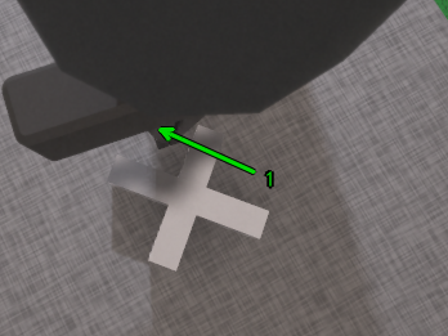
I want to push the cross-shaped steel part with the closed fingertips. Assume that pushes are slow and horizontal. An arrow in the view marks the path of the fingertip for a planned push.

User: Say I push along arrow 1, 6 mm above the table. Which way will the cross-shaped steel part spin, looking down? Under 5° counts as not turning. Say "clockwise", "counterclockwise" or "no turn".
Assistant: counterclockwise
